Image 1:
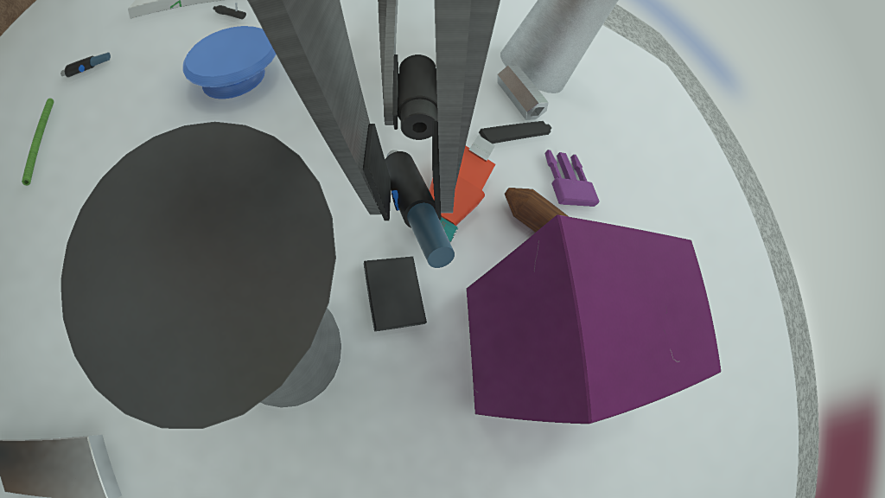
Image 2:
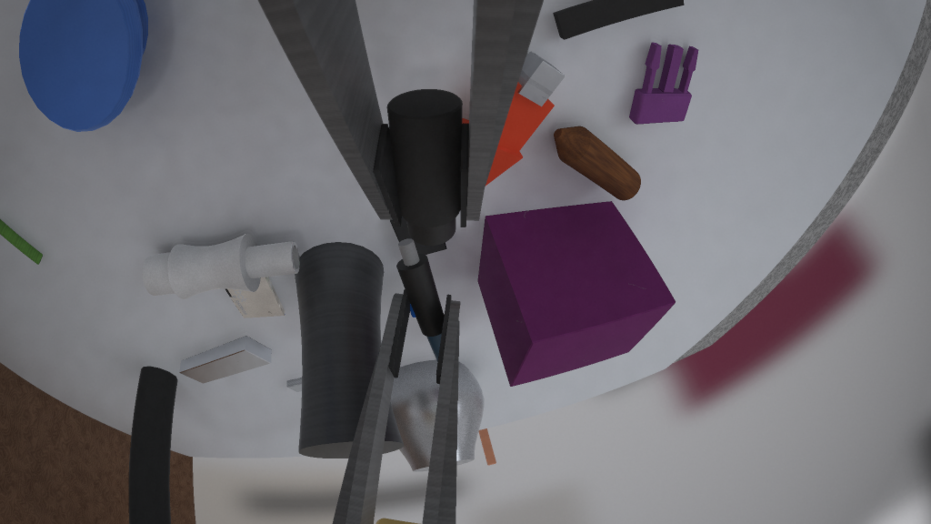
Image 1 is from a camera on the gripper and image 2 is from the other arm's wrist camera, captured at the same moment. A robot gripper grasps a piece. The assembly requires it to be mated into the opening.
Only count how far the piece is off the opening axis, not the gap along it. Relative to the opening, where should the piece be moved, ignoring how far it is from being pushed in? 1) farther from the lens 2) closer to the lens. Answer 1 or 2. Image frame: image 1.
2

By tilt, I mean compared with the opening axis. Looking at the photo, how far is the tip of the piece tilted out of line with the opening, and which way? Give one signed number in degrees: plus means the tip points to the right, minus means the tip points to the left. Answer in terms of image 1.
-13.2°

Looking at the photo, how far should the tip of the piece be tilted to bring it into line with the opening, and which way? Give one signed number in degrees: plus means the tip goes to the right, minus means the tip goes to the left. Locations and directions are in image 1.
13.2°

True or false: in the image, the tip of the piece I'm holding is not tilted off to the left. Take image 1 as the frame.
False

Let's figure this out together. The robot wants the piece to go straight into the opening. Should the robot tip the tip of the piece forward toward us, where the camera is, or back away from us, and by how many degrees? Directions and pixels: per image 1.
Forward toward us, 21.2 degrees.

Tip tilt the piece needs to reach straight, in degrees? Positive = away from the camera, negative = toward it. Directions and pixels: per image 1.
-21.2°

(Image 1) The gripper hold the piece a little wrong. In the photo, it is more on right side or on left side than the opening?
Left side

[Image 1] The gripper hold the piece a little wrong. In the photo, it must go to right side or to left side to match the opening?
Right side

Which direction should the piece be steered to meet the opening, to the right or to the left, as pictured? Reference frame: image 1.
It should be steered to the right.
